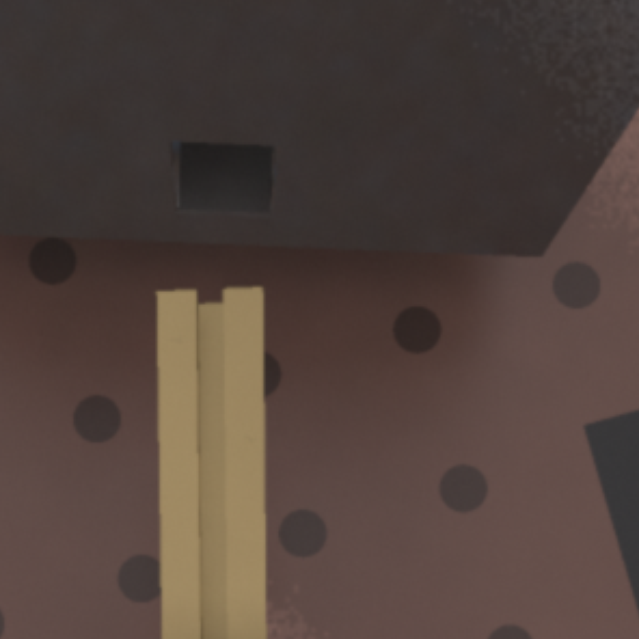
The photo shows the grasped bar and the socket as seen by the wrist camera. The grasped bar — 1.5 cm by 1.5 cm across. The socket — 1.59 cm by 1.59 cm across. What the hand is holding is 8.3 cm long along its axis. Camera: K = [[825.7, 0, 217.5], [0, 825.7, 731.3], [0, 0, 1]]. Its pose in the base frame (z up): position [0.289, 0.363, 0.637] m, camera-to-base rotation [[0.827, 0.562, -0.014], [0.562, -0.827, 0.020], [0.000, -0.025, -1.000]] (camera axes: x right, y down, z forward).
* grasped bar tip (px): (213, 314)
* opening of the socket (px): (224, 181)
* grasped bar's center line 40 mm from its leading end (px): (216, 581)
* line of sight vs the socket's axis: 55 degrees
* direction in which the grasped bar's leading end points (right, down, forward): [-0.01, -1.00, -0.04]
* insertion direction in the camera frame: [0.04, -1.00, 0.02]
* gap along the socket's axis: 26.8 mm
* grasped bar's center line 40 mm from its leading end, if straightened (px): (201, 578)
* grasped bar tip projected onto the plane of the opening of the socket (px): (220, 139)
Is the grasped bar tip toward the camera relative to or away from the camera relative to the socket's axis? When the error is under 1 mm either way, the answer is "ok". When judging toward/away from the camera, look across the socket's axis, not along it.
toward
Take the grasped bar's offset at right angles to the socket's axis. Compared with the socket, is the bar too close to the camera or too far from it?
Too close
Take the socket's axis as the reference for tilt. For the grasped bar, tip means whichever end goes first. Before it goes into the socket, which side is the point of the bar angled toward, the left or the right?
It's angled toward the left.
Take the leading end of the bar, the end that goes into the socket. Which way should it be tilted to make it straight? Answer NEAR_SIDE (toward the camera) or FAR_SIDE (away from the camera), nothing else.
FAR_SIDE
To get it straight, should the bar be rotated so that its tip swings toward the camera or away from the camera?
Away from the camera
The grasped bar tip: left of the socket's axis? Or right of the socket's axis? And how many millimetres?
left, 0.8 mm
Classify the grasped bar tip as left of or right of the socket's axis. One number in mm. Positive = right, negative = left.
-0.8
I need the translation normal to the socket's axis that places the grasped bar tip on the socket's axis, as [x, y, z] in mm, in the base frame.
[0.5, 0.3, -9.3]
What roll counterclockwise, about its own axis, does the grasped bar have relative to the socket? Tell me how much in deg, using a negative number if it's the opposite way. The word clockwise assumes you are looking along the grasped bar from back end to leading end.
3
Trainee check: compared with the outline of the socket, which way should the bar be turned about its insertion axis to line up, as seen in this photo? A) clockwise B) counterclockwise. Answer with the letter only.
A
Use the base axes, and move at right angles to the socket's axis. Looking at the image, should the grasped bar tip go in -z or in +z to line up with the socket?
-z
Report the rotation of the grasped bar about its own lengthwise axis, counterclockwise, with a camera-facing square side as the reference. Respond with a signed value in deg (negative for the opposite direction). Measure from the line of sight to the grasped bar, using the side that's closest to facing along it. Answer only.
3
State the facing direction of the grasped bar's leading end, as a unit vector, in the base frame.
[-0.57, 0.82, 0.06]
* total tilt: 5 degrees
